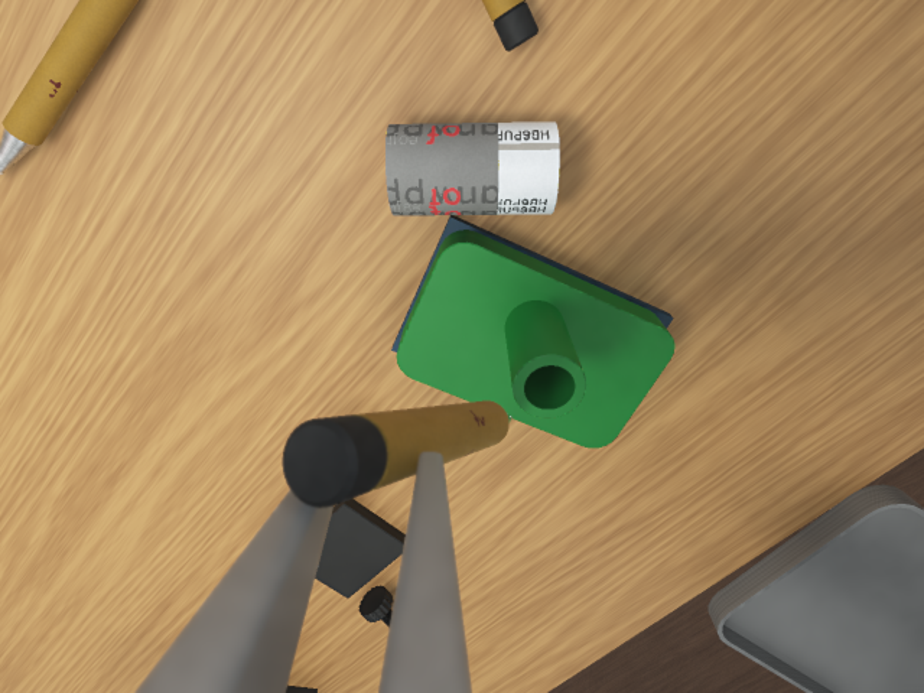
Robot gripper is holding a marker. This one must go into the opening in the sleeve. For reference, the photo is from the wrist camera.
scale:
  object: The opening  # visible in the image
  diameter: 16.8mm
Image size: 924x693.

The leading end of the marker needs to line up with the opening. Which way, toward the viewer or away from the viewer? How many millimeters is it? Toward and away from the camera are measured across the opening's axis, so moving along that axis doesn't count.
8.7 mm toward
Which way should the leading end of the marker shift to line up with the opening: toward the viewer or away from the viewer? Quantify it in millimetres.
8.7 mm toward
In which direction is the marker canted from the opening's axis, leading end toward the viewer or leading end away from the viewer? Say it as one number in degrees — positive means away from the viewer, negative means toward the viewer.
32
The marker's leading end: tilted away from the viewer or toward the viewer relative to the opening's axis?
away
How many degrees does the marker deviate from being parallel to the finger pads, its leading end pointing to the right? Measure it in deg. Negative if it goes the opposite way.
19
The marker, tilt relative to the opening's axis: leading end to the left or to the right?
right
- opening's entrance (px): (549, 387)
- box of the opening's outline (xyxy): [524, 365, 575, 409]
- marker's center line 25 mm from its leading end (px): (488, 422)
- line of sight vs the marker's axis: 15 degrees
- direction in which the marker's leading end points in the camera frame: [0.34, 0.06, 0.94]
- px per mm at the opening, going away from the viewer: 2.6
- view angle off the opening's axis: 31 degrees
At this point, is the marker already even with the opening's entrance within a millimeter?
yes
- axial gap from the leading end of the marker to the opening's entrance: 0.5 mm
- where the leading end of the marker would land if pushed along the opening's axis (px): (510, 417)
